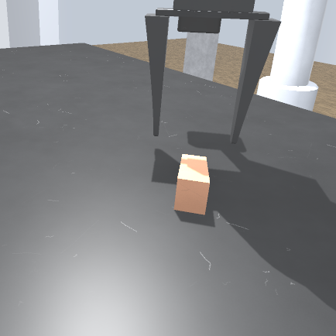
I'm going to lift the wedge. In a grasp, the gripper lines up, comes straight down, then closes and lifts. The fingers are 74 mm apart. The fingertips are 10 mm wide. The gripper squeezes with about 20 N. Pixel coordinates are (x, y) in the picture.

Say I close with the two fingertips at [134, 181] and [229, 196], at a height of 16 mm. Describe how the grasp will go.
It's held firmly, and lifts cleanly.
